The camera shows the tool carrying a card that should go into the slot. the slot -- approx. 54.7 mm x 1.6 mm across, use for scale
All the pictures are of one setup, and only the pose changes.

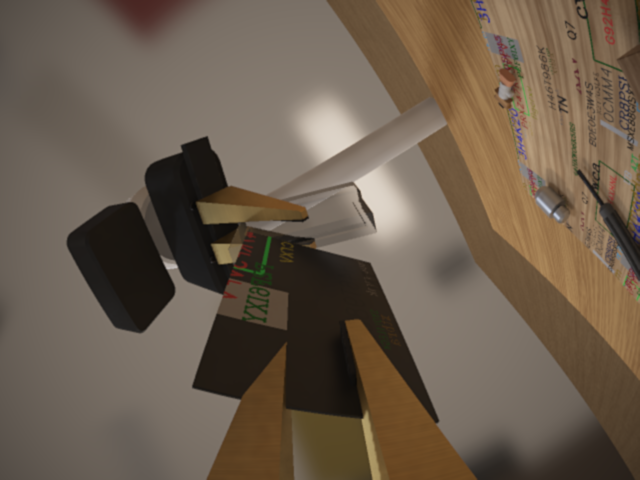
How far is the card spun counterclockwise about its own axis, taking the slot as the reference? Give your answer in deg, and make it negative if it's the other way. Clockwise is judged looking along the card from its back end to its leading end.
-30.6
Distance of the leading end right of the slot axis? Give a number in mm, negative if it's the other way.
3.2
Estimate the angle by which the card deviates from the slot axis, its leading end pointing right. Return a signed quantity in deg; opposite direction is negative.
0.3
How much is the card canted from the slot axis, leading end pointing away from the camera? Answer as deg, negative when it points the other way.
0.4
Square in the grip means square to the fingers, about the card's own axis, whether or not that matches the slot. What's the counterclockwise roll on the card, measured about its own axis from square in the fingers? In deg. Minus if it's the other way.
-21.4
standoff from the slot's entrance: 0.3 mm

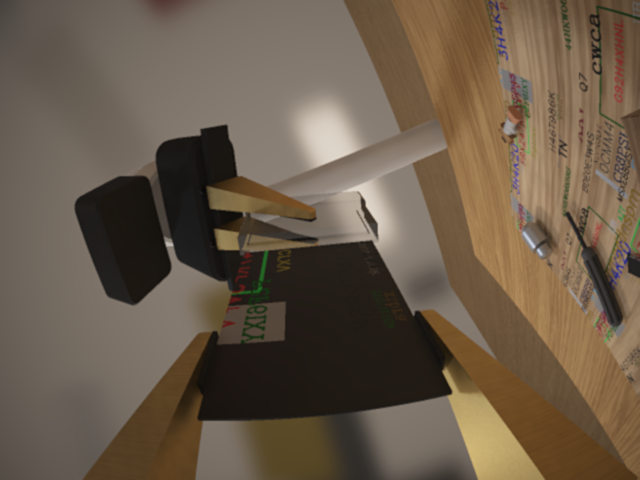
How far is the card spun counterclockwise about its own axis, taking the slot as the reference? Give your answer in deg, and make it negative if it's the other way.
0.0
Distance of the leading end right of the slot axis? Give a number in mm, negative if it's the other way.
-0.3
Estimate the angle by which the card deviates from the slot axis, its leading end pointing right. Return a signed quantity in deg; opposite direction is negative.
-0.2
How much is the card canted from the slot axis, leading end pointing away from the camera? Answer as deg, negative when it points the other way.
0.1
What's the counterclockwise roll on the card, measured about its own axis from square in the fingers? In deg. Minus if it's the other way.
0.0
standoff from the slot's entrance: 8.6 mm

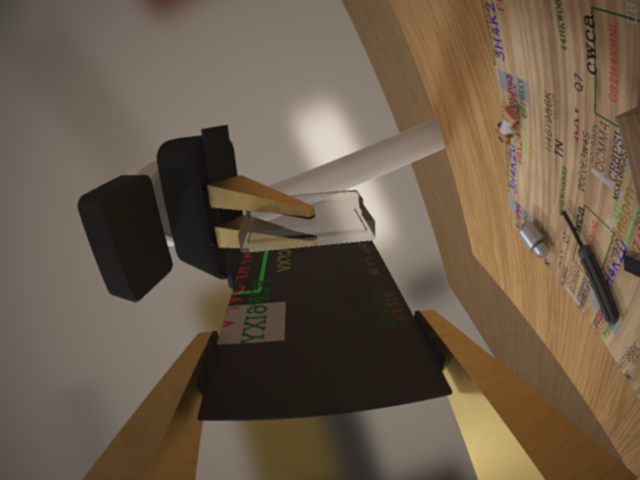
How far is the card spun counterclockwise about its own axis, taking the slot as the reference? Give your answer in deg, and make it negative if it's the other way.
0.0
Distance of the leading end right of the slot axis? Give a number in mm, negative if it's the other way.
0.0
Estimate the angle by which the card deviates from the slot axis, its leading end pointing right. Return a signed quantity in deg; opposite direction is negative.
0.0
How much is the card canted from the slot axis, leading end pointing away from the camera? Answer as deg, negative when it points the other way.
0.0
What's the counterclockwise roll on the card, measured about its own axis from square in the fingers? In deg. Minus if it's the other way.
0.0
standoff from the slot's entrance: 12.4 mm

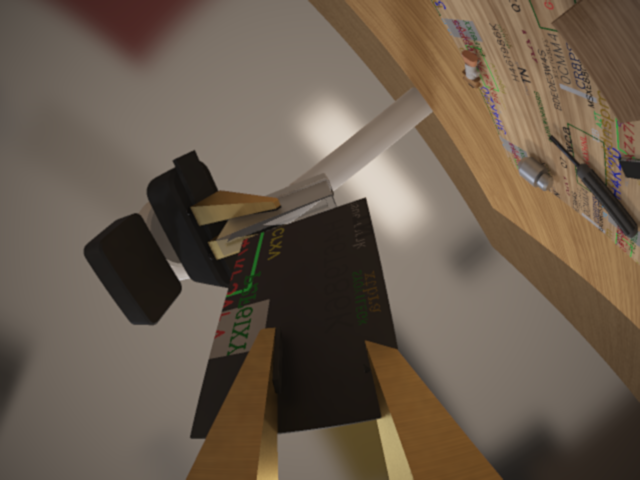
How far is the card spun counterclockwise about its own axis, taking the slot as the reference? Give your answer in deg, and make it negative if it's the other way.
1.7
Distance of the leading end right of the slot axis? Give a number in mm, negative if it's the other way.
11.2
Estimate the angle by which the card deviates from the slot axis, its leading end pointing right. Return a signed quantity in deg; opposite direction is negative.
1.9
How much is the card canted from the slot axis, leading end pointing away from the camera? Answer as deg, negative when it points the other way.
-15.0
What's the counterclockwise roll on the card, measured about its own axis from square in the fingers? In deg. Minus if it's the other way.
18.7
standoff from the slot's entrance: 28.6 mm

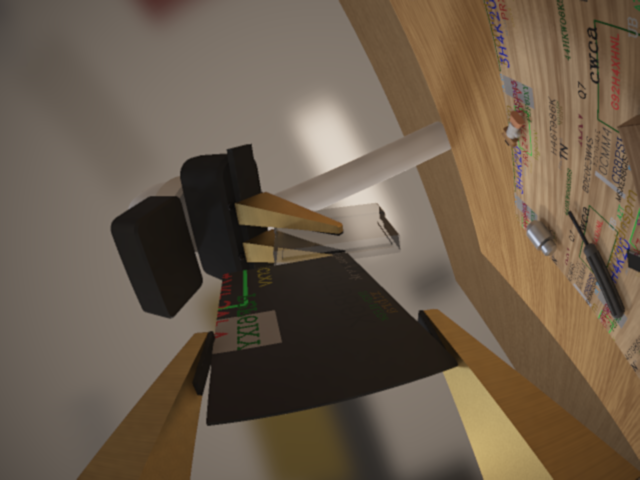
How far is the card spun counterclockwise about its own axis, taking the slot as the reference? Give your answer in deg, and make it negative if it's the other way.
-1.3
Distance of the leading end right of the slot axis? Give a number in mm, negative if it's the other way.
-24.0
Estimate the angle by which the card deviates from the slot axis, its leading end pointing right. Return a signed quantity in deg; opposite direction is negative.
-9.2
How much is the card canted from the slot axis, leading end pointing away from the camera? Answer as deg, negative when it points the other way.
6.2
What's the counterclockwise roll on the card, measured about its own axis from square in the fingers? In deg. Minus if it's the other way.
1.4
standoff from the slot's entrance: 20.1 mm

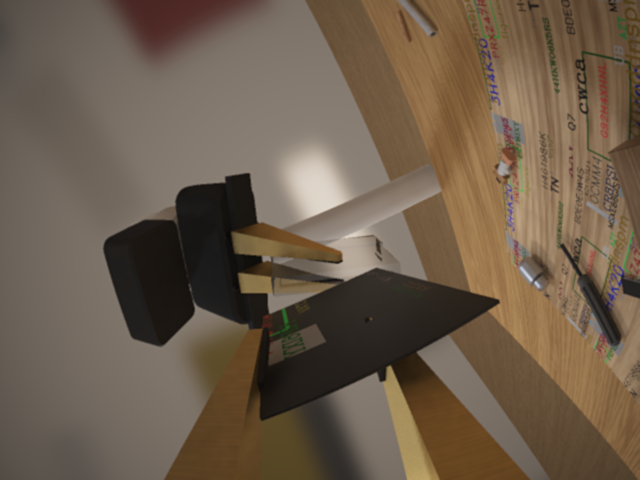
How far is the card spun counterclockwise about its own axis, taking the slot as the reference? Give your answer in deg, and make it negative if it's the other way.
15.6
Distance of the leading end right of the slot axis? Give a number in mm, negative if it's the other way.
-9.2
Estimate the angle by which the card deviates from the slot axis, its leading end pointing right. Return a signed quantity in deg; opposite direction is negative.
-7.2
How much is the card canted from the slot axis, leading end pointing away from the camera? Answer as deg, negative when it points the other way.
11.9
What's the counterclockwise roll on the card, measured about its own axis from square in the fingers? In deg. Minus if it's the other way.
16.8
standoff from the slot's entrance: 14.2 mm

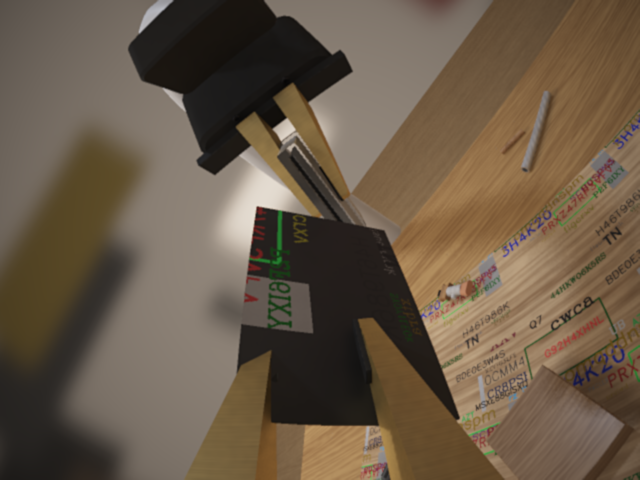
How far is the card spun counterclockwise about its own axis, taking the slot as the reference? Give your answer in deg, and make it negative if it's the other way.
39.4
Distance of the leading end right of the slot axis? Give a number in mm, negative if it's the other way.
-3.6
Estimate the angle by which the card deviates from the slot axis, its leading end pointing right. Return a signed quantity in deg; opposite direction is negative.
-0.4
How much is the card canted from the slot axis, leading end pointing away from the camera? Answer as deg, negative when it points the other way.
-11.6
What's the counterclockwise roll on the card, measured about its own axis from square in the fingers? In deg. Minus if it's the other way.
-18.8
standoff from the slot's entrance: 12.0 mm

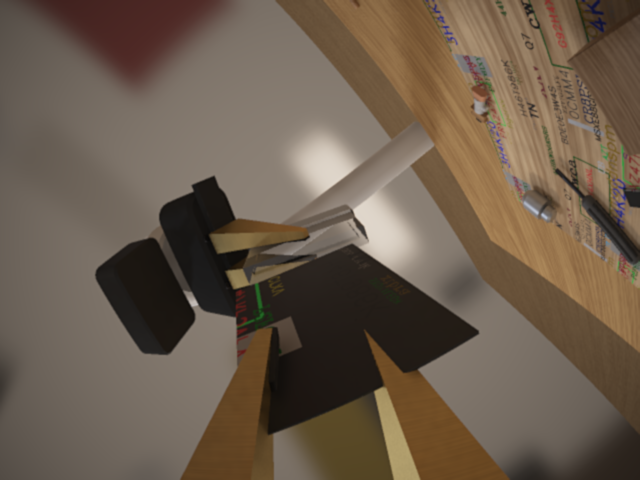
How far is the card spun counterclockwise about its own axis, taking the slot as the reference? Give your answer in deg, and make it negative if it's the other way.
0.1
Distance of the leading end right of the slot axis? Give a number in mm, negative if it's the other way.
-5.4
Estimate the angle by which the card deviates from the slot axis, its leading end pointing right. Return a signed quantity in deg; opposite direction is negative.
-8.7
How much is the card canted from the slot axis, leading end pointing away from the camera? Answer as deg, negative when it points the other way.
2.2
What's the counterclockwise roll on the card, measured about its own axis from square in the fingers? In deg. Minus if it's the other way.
14.7
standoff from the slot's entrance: 20.3 mm
